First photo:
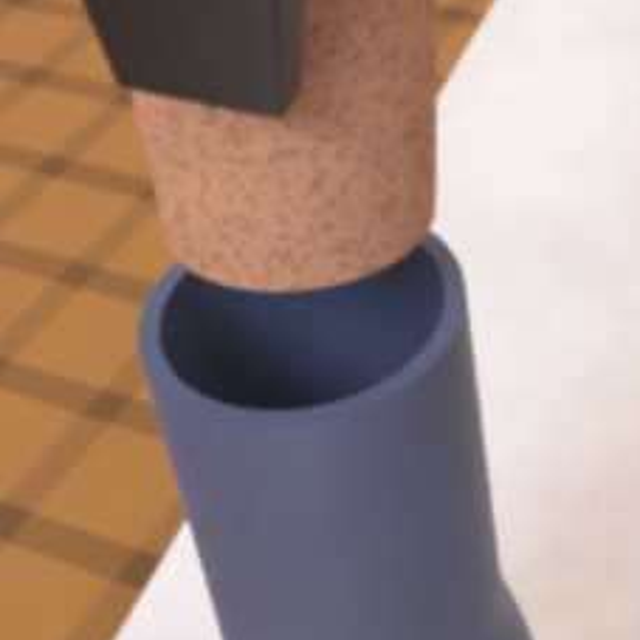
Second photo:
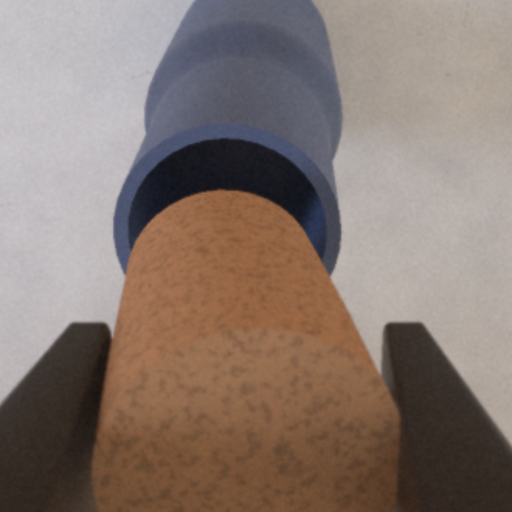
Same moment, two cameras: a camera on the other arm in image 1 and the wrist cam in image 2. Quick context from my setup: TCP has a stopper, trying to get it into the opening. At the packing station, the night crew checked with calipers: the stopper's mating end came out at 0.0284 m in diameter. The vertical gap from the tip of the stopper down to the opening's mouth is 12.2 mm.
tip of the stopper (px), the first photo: [302, 213]
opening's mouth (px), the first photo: [302, 306]
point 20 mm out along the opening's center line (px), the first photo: [270, 144]
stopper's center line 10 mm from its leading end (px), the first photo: [291, 121]
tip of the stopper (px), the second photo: [222, 280]
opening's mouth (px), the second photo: [227, 234]
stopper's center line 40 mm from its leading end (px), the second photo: [248, 446]
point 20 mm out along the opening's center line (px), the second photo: [219, 291]
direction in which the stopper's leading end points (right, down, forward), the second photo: [-0.12, -0.35, 0.93]
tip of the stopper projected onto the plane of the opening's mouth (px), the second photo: [227, 246]
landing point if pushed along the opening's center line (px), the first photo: [320, 308]

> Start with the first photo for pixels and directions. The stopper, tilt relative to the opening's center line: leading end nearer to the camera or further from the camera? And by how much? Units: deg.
nearer, 5.7°

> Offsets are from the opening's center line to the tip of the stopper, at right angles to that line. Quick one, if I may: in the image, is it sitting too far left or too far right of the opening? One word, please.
right

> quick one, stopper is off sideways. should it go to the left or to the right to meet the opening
to the left

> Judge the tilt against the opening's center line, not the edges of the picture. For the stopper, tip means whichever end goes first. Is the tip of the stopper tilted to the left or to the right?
The tip is tilted to the left.

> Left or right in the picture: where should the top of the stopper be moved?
Left

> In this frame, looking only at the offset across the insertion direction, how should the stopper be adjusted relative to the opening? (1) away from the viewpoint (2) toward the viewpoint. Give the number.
1

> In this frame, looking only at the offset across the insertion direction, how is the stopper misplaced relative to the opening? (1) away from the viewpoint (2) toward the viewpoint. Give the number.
2
